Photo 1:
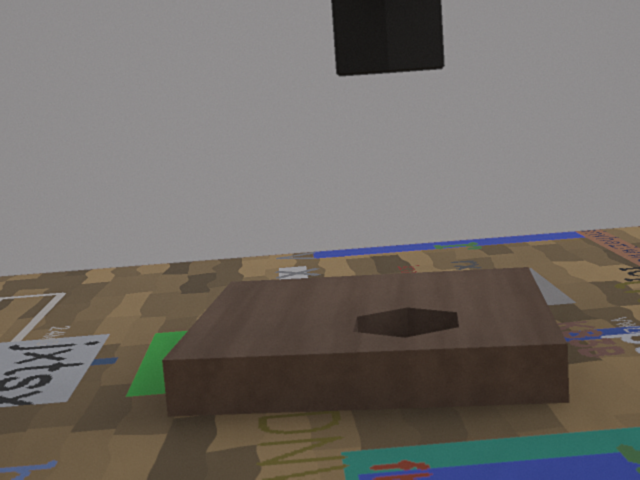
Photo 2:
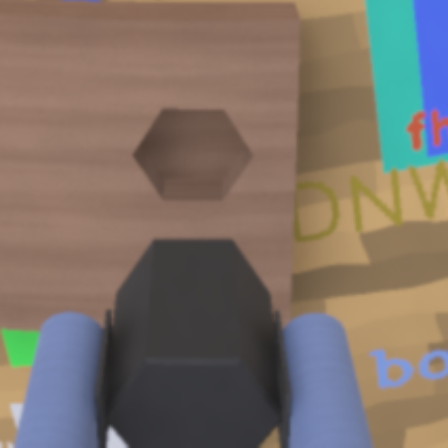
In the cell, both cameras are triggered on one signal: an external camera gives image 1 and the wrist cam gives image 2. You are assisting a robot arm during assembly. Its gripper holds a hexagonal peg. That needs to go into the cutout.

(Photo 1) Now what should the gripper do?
It's lined up and straight, so guide it straight in.
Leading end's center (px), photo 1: [391, 72]
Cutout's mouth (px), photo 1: [406, 321]
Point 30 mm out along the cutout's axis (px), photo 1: [398, 190]
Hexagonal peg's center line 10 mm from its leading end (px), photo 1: [388, 25]
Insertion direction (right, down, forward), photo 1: [0.07, 0.98, 0.17]
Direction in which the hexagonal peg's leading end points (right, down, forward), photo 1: [0.07, 0.98, 0.17]
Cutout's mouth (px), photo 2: [193, 155]
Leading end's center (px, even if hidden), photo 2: [193, 291]
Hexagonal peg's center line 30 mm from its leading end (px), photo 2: [193, 396]
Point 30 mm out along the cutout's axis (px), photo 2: [192, 220]
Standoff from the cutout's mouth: 5.6 cm
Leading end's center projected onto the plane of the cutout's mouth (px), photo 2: [193, 156]
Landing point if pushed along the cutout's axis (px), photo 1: [406, 321]
